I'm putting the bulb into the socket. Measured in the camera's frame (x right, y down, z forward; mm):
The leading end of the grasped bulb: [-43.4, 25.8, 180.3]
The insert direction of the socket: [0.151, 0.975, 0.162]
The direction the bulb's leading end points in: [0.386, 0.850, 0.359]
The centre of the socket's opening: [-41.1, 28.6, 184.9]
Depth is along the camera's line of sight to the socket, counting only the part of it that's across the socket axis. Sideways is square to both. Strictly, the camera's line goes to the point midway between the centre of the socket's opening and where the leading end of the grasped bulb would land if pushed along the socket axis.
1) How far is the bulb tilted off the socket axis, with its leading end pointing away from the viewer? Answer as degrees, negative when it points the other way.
8.3
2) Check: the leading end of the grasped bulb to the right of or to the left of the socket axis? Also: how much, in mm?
Left, 2.8 mm
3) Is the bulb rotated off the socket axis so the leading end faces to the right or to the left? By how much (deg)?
Right, 17.2°
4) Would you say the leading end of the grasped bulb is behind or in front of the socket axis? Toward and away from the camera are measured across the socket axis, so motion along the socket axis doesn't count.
In front
